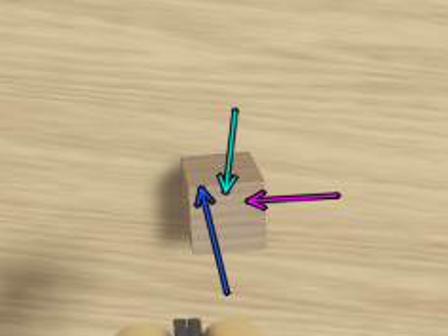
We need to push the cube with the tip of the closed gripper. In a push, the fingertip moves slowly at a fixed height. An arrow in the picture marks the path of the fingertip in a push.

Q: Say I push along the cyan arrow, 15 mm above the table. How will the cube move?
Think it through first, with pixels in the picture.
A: The push goes from [235, 110] to [225, 191].
In the picture, it goes mostly down.
The center of mass is at [222, 201]. Projected to the push's height, it's at [224, 209].
The push's line passes through the center of mass.
Pushing down, through the center of mass, slides it with almost no turn.
Answer: It slides along with almost no turn.
